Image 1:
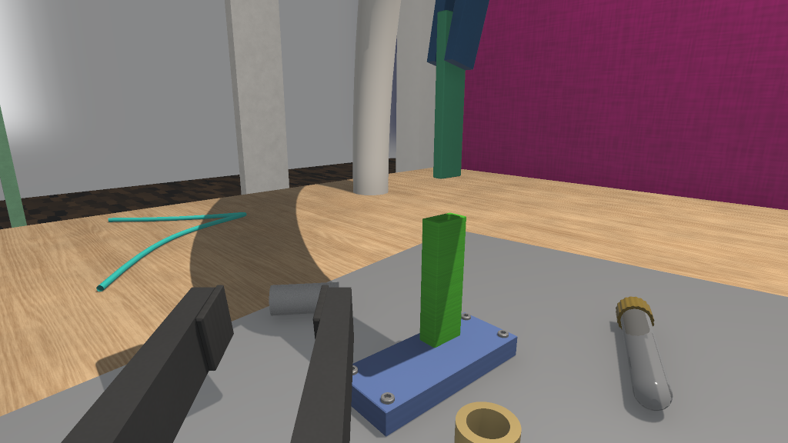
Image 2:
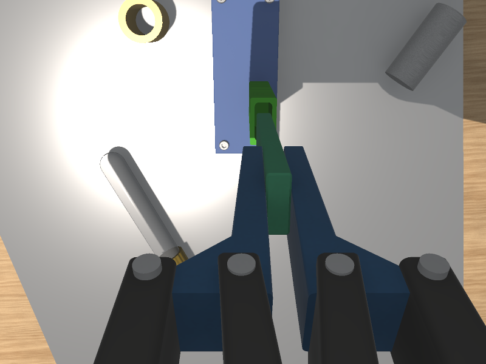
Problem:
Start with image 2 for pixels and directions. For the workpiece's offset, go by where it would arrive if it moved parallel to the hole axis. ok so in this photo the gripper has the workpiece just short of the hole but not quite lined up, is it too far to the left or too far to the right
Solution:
too far to the left
